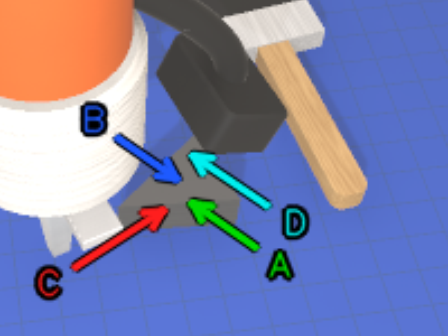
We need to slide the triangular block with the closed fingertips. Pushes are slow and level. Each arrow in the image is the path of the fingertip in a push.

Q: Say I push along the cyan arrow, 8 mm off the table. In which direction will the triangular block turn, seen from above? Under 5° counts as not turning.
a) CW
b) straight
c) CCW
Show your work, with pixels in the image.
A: The push goes from (267, 205) to (192, 155).
In the image, it goes mostly left.
The center of mass is at (183, 191).
The push's line passes above the center of mass.
Pushing left, above the center of mass, turns it counterclockwise.
Answer: c
